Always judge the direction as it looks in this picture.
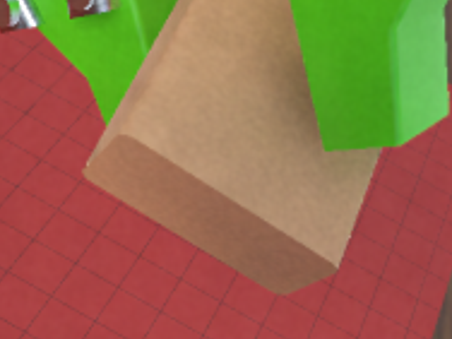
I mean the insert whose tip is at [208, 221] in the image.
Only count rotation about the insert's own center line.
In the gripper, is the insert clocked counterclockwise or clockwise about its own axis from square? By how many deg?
27° counterclockwise
